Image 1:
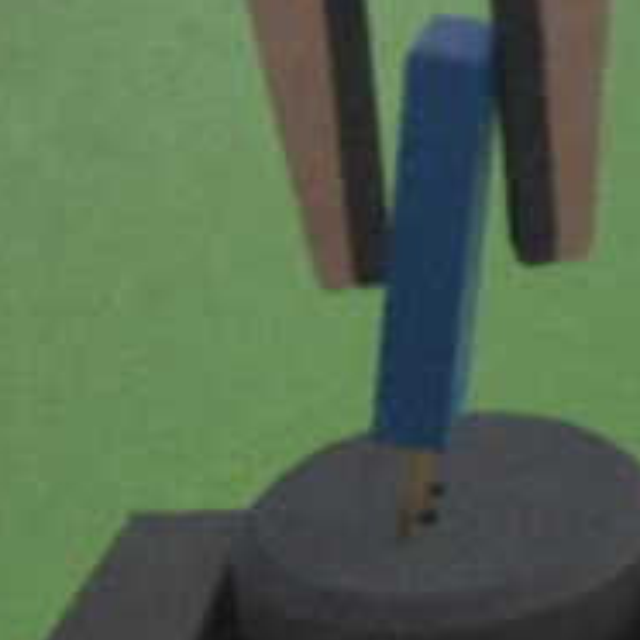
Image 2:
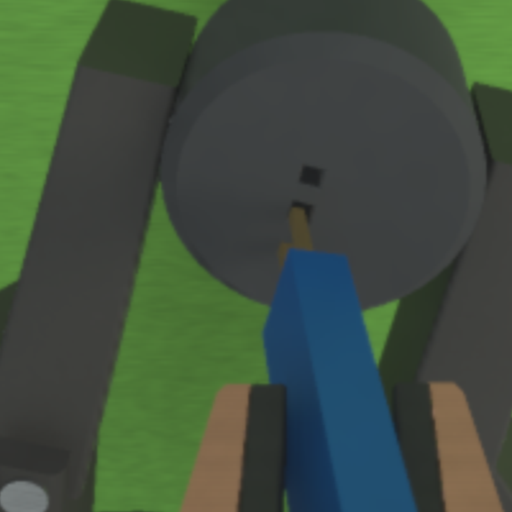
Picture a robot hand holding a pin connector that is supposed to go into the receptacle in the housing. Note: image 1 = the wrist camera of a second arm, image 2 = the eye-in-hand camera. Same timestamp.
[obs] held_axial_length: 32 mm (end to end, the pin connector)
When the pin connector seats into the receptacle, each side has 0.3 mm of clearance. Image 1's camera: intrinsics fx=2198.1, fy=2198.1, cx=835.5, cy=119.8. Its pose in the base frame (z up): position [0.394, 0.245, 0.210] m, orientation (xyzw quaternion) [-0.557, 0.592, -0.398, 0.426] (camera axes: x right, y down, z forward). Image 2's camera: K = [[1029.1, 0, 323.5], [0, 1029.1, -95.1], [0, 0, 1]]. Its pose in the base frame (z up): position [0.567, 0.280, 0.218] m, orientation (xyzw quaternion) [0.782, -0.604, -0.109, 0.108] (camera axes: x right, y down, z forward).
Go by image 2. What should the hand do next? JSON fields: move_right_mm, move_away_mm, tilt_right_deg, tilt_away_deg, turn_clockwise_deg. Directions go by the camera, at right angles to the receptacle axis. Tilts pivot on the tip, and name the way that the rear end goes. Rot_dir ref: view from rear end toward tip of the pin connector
{"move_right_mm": 1.1, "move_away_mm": -3.3, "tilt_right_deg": -10, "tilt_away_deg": -2, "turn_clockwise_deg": -1}

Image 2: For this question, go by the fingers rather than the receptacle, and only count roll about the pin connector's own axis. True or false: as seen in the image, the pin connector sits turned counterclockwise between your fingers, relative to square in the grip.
False

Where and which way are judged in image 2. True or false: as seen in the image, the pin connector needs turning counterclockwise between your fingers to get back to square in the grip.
True

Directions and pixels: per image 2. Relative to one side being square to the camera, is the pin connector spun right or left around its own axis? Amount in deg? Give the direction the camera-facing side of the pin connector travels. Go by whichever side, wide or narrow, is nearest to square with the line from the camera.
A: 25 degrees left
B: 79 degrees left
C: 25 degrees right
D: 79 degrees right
C
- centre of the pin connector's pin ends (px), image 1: [409, 526]
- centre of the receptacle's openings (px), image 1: [426, 502]
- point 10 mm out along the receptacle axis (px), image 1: [411, 359]
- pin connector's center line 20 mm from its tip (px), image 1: [439, 228]
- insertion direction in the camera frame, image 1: [0.03, 0.95, 0.32]
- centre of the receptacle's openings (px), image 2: [305, 195]
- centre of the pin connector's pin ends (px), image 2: [290, 230]
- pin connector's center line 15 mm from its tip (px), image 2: [319, 368]
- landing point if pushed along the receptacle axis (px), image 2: [290, 228]
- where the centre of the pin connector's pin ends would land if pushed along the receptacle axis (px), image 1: [410, 530]
